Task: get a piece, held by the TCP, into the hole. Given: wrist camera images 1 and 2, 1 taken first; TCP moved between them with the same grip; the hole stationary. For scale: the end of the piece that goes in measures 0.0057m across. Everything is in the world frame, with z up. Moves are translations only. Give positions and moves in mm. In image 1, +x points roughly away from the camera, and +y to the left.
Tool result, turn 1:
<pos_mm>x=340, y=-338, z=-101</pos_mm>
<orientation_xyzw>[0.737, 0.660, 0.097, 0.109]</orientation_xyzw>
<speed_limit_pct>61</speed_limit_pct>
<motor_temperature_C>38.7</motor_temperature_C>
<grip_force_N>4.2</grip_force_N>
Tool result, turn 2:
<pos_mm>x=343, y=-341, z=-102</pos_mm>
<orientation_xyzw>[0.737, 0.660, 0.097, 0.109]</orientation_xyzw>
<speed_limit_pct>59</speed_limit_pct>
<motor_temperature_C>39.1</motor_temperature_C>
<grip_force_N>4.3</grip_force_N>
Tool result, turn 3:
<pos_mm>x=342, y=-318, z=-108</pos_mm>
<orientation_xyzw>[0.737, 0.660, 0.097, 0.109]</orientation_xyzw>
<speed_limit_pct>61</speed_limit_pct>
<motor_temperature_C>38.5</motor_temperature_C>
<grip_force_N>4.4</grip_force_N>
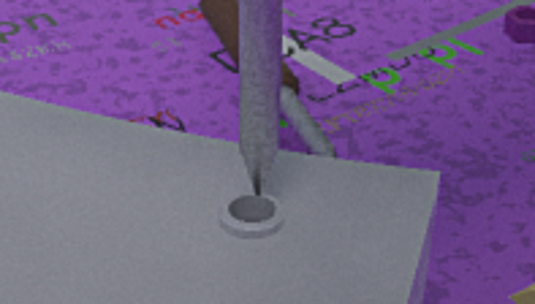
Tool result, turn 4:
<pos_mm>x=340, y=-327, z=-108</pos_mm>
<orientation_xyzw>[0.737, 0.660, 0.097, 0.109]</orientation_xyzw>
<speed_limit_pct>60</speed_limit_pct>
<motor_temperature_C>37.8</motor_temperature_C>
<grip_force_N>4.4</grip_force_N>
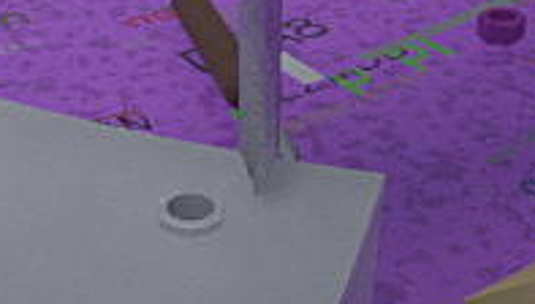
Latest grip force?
4.4 N
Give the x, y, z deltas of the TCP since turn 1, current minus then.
x=0, y=11, z=-7
